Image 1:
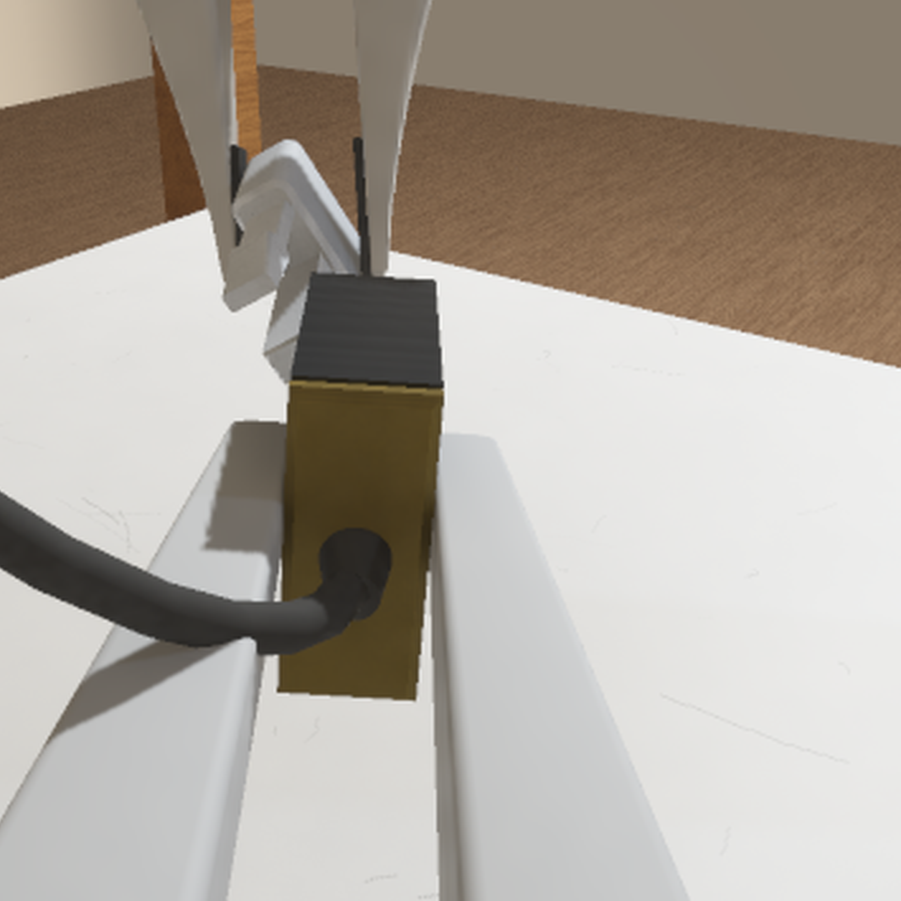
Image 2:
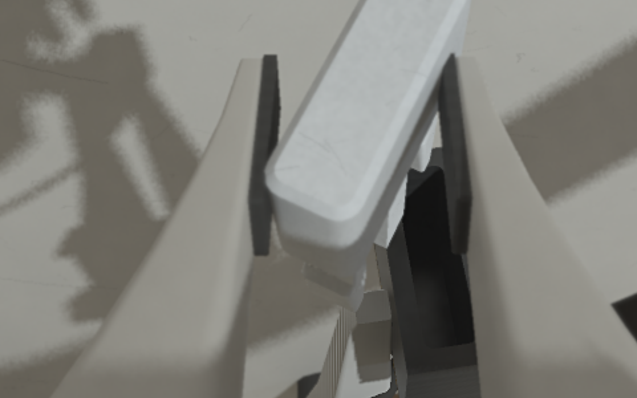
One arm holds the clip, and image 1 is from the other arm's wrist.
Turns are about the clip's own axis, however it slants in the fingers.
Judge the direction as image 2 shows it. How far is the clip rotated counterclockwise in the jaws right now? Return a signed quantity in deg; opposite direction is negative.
-26
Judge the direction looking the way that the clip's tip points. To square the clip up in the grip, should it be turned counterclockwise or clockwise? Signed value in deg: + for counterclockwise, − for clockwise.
26
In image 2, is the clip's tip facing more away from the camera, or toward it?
Away
